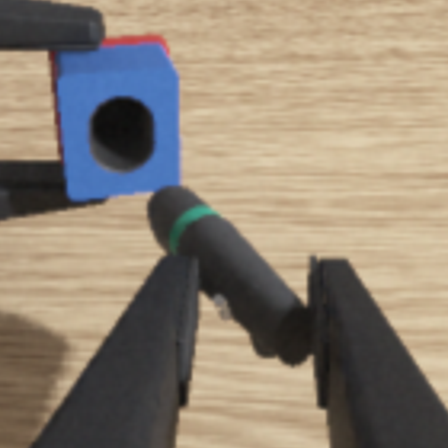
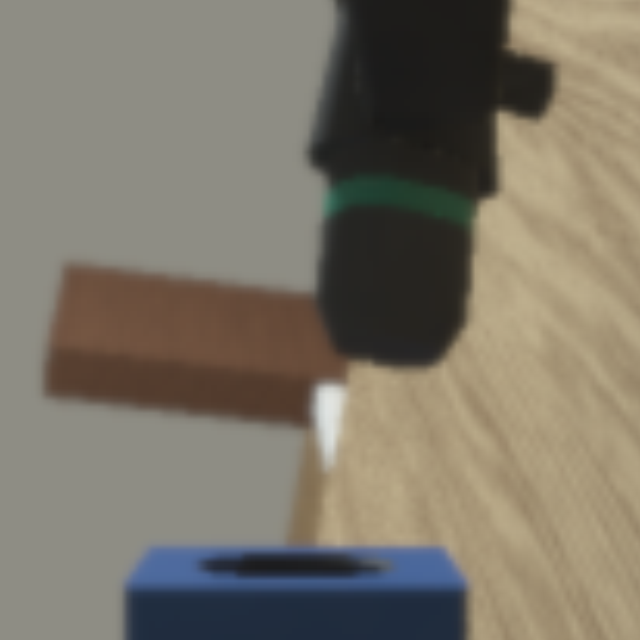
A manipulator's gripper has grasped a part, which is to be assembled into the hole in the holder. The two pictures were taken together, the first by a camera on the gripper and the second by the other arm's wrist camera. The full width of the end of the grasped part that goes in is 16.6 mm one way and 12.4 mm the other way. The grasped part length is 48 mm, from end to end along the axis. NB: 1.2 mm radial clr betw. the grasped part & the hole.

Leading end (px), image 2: (387, 352)
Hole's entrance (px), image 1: (122, 135)
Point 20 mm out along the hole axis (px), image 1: (132, 170)
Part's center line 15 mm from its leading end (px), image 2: (399, 220)
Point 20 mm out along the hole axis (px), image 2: (296, 367)
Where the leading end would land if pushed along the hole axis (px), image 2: (386, 554)
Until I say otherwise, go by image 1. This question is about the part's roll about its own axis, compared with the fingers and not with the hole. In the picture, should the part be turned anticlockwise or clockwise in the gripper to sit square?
clockwise
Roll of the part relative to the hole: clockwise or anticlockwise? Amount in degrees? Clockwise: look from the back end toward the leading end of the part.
17° anticlockwise
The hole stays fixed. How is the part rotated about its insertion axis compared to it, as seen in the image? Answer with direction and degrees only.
counterclockwise 17 degrees
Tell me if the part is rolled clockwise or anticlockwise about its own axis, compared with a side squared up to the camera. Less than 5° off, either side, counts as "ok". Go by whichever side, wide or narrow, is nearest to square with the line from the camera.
Clockwise
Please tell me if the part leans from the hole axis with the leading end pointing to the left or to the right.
Left
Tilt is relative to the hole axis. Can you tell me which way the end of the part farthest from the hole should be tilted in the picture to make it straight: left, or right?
Left
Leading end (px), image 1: (165, 208)
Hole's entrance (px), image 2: (296, 564)
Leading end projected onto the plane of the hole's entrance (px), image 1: (152, 168)
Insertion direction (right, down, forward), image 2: [0.00, 0.99, 0.11]
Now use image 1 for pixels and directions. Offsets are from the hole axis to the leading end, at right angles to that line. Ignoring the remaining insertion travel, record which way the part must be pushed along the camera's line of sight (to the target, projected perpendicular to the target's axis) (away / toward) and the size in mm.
Toward, 10.9 mm
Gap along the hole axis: 21.3 mm
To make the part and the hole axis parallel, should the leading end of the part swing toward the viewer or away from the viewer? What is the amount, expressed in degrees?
11° away
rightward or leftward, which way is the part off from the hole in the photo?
rightward
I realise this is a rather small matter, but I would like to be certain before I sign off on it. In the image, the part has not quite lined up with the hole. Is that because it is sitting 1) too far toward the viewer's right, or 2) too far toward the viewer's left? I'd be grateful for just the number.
1
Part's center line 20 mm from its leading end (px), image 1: (213, 255)
